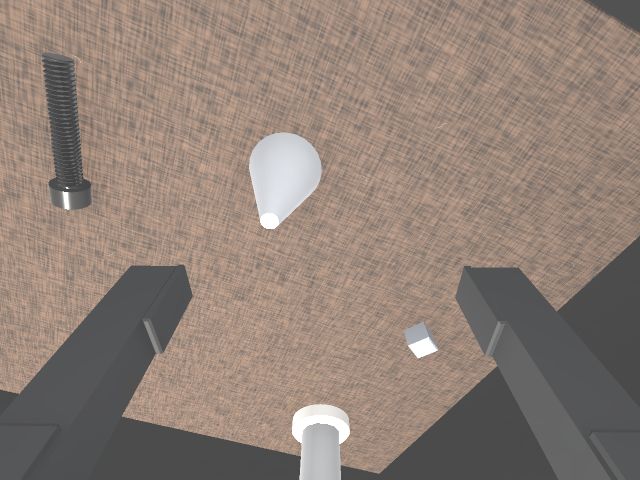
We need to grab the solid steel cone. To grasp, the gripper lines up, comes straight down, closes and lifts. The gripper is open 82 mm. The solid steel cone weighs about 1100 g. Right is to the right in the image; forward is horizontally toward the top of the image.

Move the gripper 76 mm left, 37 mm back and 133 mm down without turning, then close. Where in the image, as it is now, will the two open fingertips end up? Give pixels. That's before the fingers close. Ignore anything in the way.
(160, 204) and (274, 204)

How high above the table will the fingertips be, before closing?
80 mm

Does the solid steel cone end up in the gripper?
No
